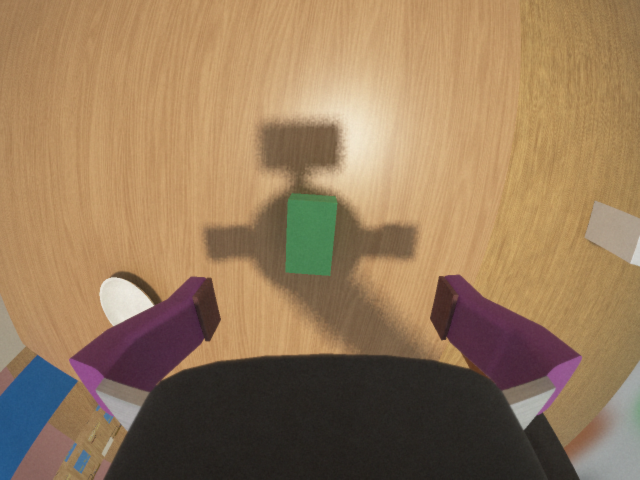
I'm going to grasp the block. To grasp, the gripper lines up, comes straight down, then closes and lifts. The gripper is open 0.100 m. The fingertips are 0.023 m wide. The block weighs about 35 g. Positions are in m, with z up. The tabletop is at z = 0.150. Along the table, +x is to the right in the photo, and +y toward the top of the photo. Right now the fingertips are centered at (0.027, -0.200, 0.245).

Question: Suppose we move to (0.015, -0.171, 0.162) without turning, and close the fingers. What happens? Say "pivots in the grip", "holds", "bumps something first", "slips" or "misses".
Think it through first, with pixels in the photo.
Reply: Open fingertips: (238, 198) and (380, 196)
Their height above the table: 0.012 m
Way in: clear.
The fingers overlap it by 0.011 m from their tips.
Width at the pads: 0.032 m
Once gripped, the pads press on it head-on.
Weight: about 35 g
Center of mass: (310, 234), 0.023 m horizontally from the middle of where it's gripped
The pads can hold that.
Answer: holds
